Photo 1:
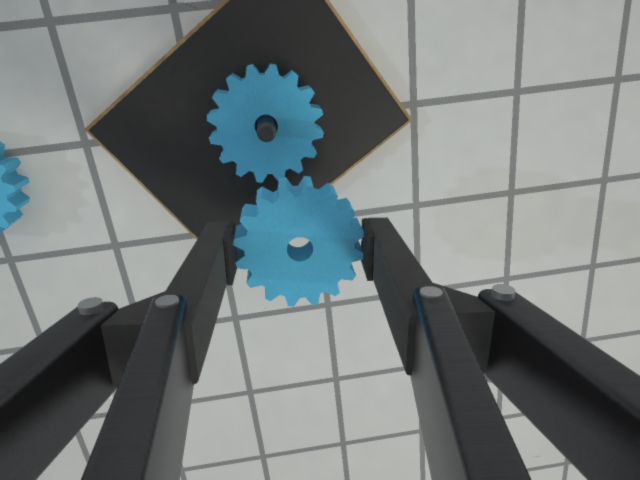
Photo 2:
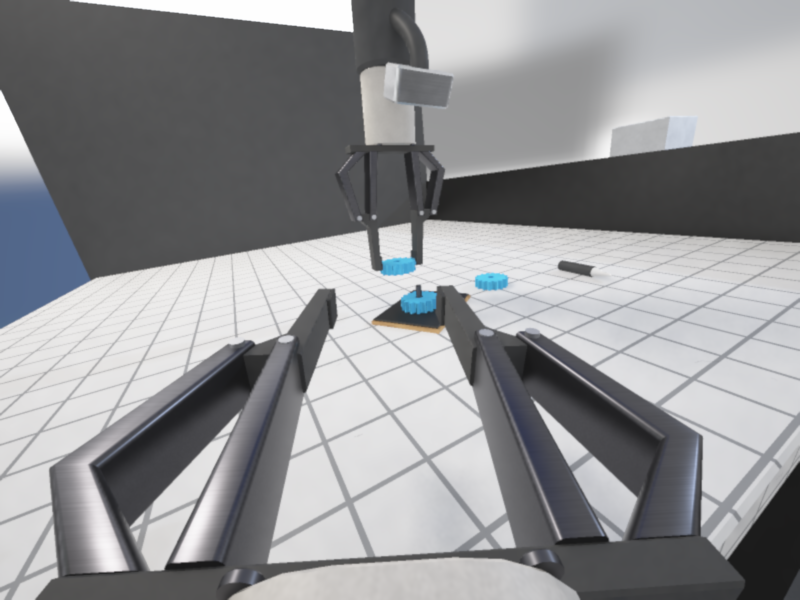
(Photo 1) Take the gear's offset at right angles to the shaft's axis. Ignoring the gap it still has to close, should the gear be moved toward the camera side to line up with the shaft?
Yes
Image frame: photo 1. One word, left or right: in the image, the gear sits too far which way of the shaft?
right
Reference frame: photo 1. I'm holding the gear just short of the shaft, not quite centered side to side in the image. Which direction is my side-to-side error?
Rightward.
